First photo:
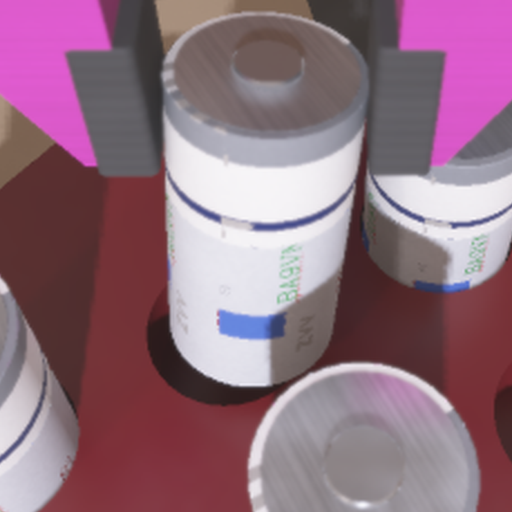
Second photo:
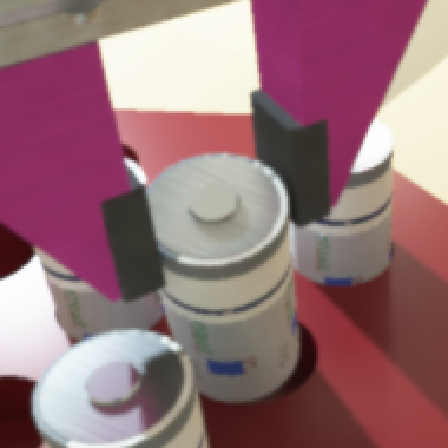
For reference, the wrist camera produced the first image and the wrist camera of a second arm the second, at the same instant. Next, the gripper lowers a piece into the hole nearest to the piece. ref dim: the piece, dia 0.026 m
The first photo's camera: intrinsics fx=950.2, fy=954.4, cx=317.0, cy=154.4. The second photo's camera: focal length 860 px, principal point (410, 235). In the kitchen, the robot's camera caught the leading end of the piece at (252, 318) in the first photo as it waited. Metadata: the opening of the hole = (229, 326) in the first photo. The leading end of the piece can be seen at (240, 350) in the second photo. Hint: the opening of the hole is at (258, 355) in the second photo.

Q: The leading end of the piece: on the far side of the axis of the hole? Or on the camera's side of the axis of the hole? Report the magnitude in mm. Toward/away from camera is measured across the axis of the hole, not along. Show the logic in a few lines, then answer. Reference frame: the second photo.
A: The second photo: bottom at (240, 350), hole at (258, 355)
The first photo: bottom at (252, 318), hole at (229, 326)
Let g be the gap along the axis, d the offset away from the second photo's camera, and s the offset to the right in the second photo
s ≈ -3.8 mm
In the second photo it looks 1.9 mm out along the axis: 0.67 g + 0.75 d + 0.01 s = 1.9
In the first photo it looks 0.6 mm out along the axis: 0.47 g - 0.73 d + 0.5 s = 0.6
Solving: g = 3.9 mm, d = -0.9 mm
Answer: 0.9 mm to the camera's side
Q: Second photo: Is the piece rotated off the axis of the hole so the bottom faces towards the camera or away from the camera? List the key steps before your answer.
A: If it were straight, the piece would be seen about 42° from end-on
It's seen about 31° from end-on
Its upper end leans 42 - 31 = 11° towards the camera, so its bottom points away from the camera
Answer: Away
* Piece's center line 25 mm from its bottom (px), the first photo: (258, 209)
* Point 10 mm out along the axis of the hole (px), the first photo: (224, 296)
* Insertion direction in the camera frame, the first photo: [0.00, 0.61, 0.79]
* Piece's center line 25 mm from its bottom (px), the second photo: (228, 286)
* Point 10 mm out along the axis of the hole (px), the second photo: (254, 325)
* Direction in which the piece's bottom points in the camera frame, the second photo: [-0.06, 0.62, 0.78]
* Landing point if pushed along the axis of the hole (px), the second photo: (242, 361)
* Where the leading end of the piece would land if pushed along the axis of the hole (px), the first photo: (253, 329)
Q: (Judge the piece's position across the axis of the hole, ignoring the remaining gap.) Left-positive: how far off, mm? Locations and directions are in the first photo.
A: -3.7 mm
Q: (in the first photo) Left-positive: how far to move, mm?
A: 3.7 mm
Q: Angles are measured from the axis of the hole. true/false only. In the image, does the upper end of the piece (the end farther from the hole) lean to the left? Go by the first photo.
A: false
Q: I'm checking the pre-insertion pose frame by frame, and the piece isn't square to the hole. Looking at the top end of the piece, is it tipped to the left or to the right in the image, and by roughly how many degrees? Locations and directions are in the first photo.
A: To the right, about 7°
